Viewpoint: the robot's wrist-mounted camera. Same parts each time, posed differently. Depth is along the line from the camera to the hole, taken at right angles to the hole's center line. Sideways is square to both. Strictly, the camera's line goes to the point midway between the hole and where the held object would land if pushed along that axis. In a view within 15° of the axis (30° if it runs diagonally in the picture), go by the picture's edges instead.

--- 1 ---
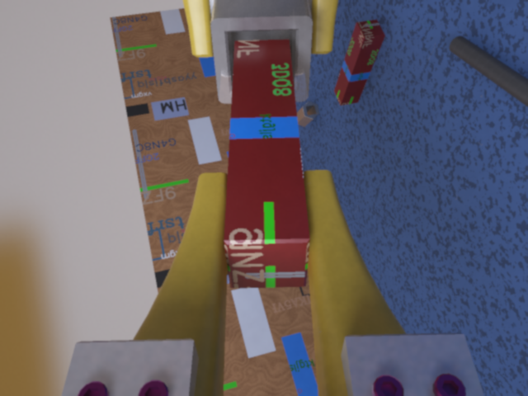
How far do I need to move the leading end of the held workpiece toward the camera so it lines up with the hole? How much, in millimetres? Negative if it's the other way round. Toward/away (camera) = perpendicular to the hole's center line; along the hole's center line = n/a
0.0
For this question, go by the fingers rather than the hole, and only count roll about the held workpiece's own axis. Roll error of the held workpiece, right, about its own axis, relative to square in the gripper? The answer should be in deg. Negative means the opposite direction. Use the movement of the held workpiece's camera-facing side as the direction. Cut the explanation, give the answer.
0
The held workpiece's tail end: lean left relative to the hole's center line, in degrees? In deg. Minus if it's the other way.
0
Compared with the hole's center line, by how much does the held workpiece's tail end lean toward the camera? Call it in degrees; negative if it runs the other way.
0

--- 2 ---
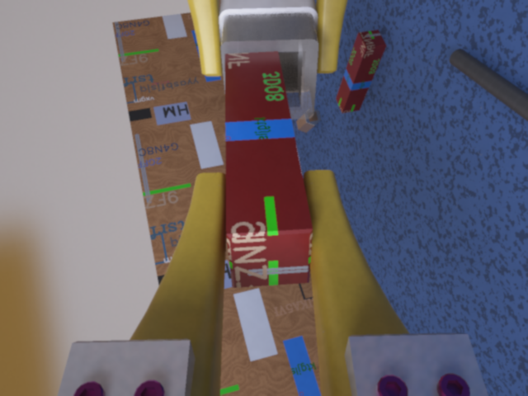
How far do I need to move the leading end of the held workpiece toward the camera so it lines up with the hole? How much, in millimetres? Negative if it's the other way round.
-3.5
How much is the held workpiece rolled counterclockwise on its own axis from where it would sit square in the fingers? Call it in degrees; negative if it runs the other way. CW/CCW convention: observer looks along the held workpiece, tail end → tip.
0
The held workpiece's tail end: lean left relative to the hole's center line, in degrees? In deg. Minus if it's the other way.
-3
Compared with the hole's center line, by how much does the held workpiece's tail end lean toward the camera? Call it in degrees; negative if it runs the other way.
+4

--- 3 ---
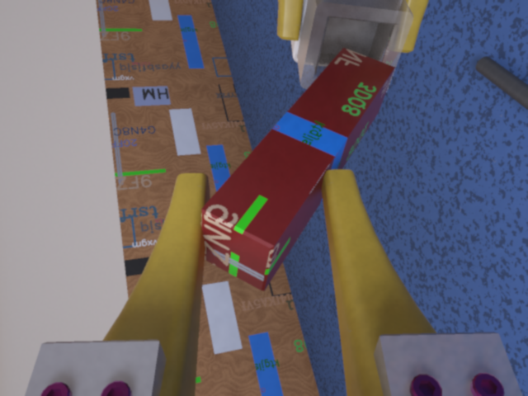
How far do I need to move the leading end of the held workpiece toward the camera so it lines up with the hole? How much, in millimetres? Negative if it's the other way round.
+3.0
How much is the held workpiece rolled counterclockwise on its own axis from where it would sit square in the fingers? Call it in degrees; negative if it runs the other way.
-9
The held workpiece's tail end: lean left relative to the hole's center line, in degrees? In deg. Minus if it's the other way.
+26
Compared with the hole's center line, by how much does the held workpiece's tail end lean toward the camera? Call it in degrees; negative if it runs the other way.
+13

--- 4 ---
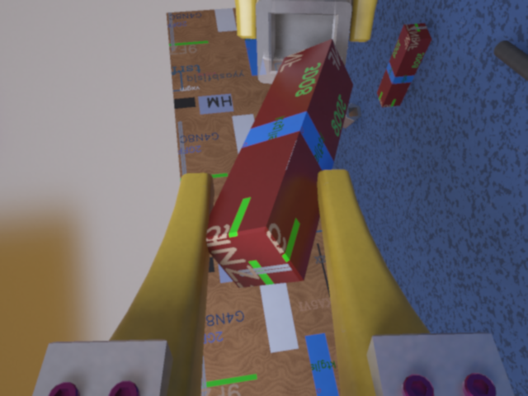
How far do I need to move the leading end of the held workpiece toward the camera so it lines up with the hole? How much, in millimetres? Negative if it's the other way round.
+0.7
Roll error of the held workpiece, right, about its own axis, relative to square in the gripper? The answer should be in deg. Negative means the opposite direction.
-28
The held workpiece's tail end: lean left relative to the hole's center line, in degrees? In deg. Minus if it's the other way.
+9
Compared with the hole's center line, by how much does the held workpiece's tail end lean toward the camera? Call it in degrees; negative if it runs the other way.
+1

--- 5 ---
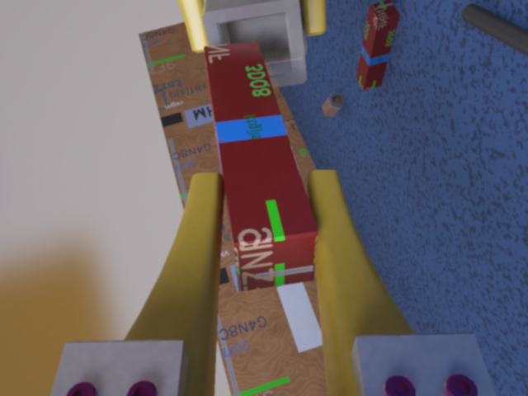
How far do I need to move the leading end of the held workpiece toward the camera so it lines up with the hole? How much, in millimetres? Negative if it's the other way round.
+1.7
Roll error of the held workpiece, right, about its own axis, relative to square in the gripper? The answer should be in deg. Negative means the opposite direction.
0
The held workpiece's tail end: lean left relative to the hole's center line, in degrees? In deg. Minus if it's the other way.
-8
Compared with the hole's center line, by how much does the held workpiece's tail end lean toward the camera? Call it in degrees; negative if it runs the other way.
+1

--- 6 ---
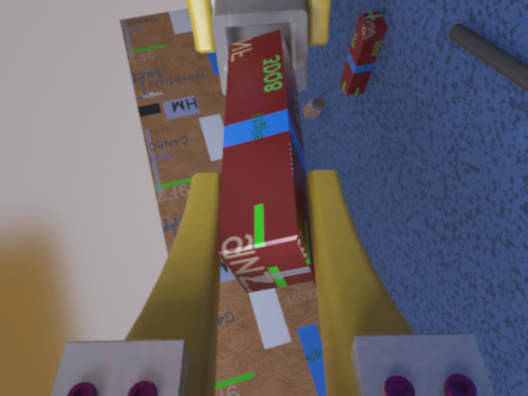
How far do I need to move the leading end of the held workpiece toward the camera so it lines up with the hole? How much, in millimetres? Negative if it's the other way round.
-4.8
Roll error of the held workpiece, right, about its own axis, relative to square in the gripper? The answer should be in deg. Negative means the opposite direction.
-17
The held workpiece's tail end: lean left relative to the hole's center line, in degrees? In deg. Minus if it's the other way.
0
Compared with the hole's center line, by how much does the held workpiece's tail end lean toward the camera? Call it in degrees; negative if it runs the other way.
-1

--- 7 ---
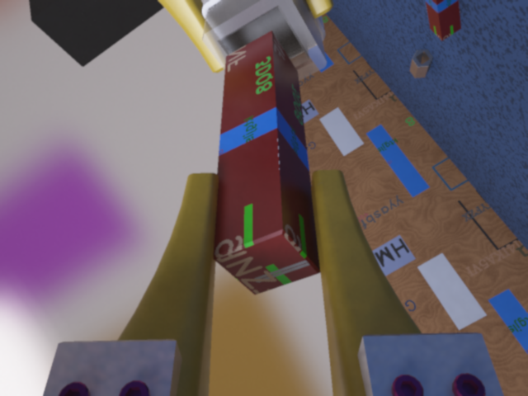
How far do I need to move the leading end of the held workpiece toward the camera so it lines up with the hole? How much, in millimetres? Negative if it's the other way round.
+1.3
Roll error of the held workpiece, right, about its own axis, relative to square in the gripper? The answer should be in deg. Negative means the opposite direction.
-30
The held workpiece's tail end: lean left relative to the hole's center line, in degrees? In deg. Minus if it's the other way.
0
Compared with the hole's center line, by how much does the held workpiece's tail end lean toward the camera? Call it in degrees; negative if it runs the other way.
0
